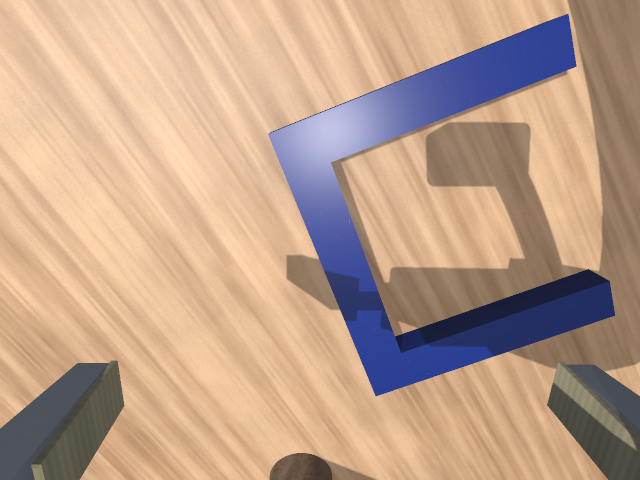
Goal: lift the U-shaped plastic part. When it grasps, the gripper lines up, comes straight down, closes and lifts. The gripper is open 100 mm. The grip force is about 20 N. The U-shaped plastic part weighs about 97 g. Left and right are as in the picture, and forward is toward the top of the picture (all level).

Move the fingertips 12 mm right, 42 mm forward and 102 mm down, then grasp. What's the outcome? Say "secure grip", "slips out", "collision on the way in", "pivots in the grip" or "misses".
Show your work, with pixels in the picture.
Open fingertips: (234, 149) and (459, 155)
Their height above the table: 6 mm
Way in: clear.
The fingers overlap it by 9 mm from their tips.
Width at the pads: 24 mm
Once gripped, the pads press on it about 15° from head-on.
Weight: about 97 g
Center of mass: (421, 239), 62 mm horizontally from the middle of where it's gripped
The pads can hold that.
Answer: secure grip

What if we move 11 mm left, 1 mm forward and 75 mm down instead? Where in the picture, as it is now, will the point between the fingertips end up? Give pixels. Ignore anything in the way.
(299, 262)

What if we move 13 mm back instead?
(341, 427)

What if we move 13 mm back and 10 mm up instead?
(345, 461)

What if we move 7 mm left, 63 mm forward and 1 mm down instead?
(310, 95)

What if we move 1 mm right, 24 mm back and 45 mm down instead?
(333, 356)

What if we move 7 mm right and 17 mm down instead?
(362, 342)
